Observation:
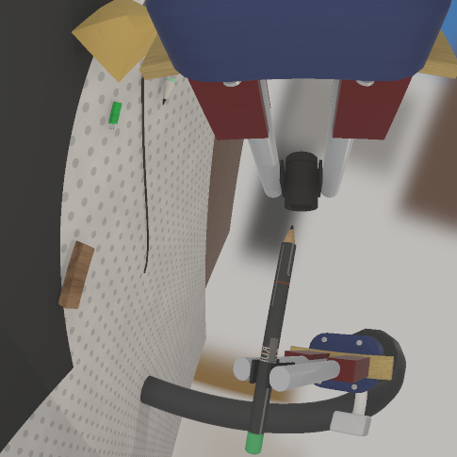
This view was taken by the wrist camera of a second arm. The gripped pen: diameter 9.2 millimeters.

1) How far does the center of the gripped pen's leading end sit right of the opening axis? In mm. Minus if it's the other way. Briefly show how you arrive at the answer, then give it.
Leading end at [292, 225], opening at [301, 207]
Gap along the axis ≈ 10.7 mm
Pushed straight in, it lands at [292, 208]
Its miss has a component of 8.3 px left
Scale that way ≈ 1.6 px/mm
Offset = 8.3 / 1.6 = 5.2 mm
=> -5.2
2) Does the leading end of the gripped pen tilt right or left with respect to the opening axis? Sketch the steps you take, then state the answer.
Leading end at [292, 225]
50 mm back along its center line: [277, 305]
If it were straight, that would be at [291, 306]
The difference has a component of 12.8 px left
At about 1.7 px/mm, that's 12.8 / 1.7 = 7.5 mm
Its back end leans asin(7.5 / 50) = 9° that way, so its leading end points right
=> right
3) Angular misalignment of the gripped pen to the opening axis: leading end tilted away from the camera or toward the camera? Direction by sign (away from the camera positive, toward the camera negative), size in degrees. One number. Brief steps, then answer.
If it were straight, the gripped pen would be seen about 80° from end-on
It's seen about 68° from end-on
Its back end leans 80 - 68 = 12° toward the camera, so its leading end points away from the camera
=> +12
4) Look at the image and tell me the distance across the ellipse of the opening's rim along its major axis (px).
23 px
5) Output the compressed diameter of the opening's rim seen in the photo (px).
5 px
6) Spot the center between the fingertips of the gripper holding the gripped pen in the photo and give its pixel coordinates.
[259, 373]
